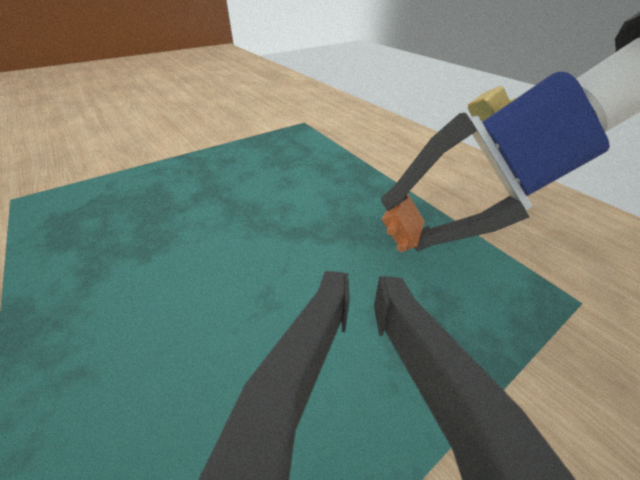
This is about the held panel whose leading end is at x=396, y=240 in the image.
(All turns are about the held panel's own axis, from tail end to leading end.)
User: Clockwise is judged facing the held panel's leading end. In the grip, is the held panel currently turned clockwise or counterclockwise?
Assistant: clockwise
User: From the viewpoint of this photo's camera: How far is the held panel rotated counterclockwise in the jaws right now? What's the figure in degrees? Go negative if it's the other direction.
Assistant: -4
